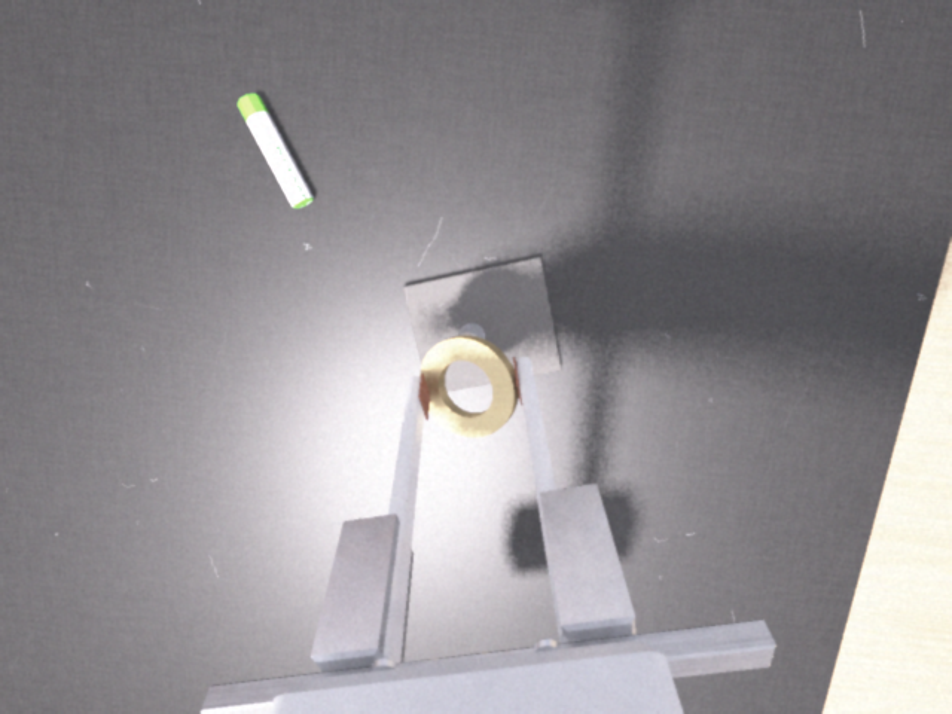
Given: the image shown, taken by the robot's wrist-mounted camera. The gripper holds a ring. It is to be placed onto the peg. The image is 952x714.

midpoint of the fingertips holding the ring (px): (470, 377)
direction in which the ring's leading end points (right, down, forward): [0.41, -0.27, 0.87]
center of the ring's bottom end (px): (471, 384)
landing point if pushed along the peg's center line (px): (474, 372)
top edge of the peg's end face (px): (467, 332)
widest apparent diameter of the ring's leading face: 102 px
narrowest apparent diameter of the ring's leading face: 86 px
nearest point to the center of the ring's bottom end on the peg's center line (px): (463, 357)
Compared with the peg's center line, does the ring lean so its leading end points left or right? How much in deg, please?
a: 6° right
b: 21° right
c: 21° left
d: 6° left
b
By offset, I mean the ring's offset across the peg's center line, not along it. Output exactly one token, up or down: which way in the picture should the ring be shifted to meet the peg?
up
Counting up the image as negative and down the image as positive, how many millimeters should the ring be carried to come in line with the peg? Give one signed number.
-11.6 mm
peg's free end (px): (467, 347)
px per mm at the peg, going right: 2.2
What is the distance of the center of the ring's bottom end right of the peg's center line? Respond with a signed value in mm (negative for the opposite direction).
3.1
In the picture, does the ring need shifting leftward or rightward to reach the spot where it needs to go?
It needs shifting leftward.
